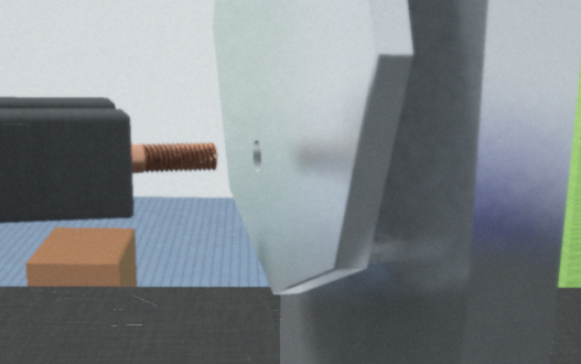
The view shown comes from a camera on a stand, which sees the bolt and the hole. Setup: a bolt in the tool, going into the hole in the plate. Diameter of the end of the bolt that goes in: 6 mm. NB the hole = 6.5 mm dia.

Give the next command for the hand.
It's lined up and straight, so guide it straight in.
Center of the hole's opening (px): (256, 155)
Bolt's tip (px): (214, 156)
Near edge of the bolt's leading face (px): (218, 156)
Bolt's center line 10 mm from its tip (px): (165, 157)
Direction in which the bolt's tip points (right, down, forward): [0.90, -0.09, 0.42]
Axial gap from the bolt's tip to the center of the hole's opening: 8.9 mm
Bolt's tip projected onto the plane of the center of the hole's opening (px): (257, 155)
